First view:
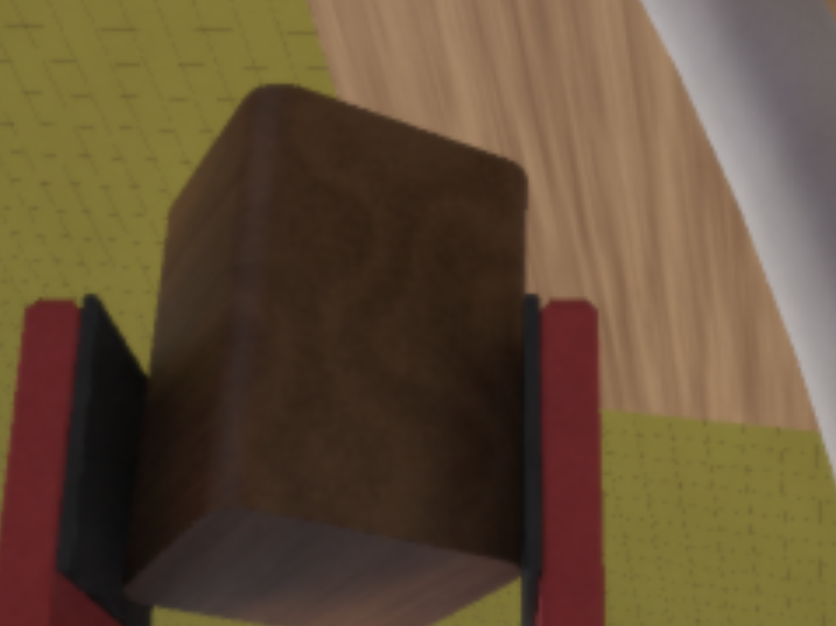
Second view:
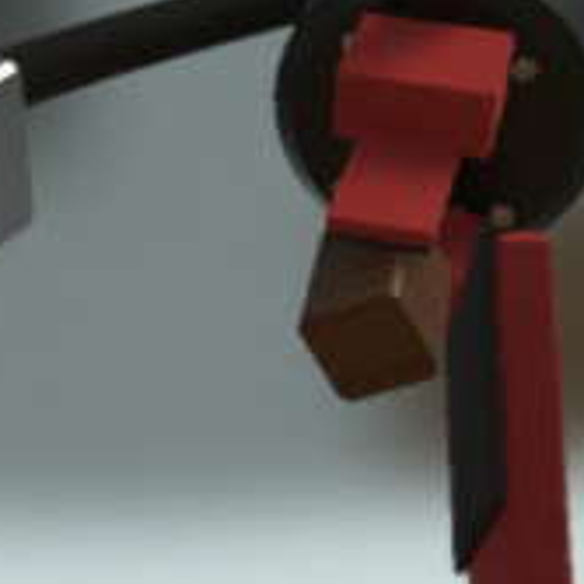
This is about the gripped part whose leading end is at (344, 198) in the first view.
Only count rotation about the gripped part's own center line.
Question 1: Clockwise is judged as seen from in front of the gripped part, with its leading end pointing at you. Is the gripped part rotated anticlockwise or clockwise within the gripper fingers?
Anticlockwise

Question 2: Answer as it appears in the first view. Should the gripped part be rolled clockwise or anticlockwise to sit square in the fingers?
Anticlockwise

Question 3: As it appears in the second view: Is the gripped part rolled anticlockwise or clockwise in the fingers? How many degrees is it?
Anticlockwise, 30 degrees

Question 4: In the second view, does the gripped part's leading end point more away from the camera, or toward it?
Toward
